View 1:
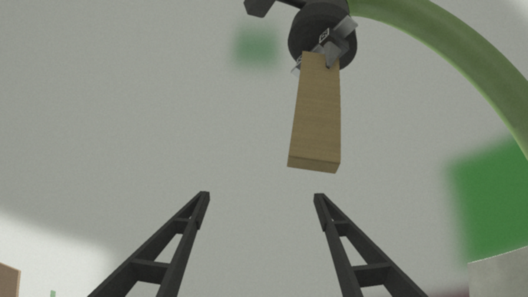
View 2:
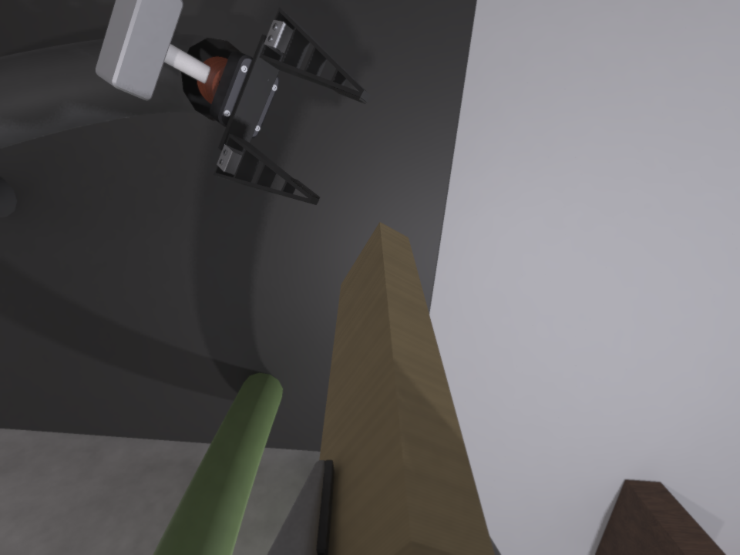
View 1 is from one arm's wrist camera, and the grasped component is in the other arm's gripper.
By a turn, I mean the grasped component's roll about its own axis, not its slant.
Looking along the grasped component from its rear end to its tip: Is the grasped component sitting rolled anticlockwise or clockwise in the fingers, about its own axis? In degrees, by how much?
32° clockwise

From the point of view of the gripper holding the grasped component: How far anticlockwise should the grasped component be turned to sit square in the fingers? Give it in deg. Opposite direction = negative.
32

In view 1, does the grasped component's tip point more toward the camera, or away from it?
Toward
